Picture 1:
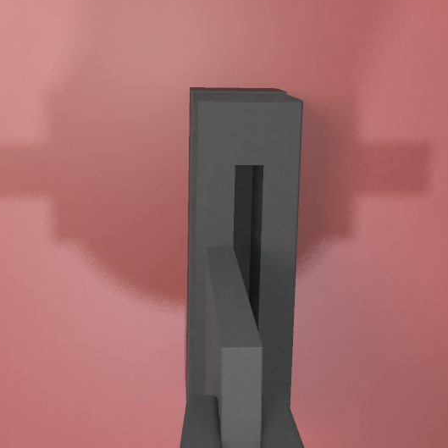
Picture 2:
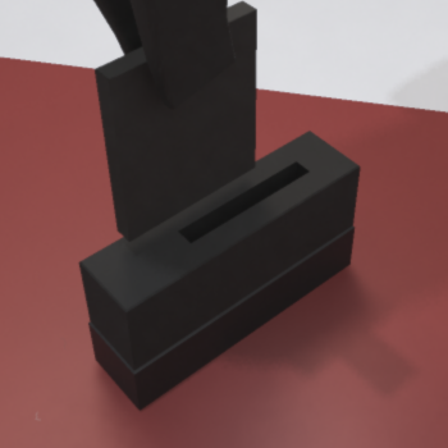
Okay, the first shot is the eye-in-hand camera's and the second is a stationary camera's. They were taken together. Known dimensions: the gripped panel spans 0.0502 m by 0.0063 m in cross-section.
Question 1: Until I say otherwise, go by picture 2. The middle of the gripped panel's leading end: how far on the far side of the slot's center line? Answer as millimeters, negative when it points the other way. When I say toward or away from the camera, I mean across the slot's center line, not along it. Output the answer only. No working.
-5.7

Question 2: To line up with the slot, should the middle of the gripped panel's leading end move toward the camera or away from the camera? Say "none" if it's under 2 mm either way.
Away

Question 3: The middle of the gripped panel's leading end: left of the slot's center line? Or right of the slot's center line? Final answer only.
Left

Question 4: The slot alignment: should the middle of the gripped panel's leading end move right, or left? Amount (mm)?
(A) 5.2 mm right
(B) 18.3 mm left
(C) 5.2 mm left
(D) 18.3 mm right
D

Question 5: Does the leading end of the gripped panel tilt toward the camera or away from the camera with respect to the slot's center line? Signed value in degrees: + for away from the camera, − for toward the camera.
0
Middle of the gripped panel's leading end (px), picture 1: (218, 349)
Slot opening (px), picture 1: (246, 268)
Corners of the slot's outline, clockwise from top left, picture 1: (235, 165), (263, 165), (257, 366), (230, 366)
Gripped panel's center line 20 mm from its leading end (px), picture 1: (224, 386)
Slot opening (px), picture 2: (246, 200)
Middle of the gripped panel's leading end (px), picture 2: (189, 198)
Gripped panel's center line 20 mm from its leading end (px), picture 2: (186, 150)
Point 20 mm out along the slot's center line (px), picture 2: (246, 154)
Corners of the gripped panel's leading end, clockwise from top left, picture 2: (117, 231), (242, 158), (255, 167), (129, 242)
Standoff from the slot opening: 7.3 mm
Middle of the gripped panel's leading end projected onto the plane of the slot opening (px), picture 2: (190, 214)
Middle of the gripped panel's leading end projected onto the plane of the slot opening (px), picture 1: (217, 337)
